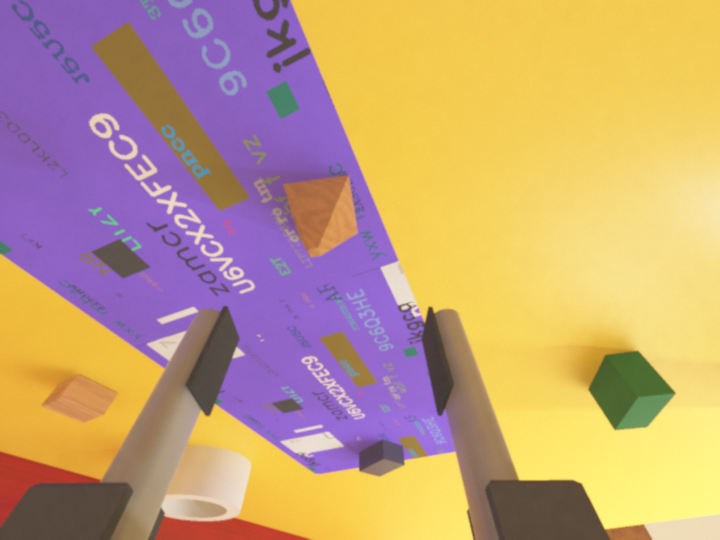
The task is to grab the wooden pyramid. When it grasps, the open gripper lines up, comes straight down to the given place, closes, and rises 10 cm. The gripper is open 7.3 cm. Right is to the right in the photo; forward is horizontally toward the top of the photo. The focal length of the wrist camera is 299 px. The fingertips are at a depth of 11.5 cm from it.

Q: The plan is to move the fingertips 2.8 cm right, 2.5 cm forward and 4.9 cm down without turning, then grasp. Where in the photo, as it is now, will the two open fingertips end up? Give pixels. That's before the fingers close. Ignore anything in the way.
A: (315, 205) and (472, 206)

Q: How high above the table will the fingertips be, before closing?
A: 2.3 cm

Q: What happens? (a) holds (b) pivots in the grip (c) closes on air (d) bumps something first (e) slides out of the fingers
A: d

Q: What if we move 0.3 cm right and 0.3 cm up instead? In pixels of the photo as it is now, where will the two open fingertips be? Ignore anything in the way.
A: (241, 327) and (434, 327)

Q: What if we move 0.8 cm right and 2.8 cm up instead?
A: (230, 391) and (465, 391)

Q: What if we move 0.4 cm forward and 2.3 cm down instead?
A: (248, 276) and (416, 276)

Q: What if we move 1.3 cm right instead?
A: (267, 322) and (456, 322)

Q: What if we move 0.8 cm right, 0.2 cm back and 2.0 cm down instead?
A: (268, 290) and (433, 291)

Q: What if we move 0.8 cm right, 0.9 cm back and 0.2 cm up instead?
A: (259, 340) and (442, 340)

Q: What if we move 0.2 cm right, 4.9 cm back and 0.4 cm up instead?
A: (263, 397) and (416, 397)

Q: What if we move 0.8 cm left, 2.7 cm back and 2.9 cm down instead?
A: (250, 315) and (392, 316)
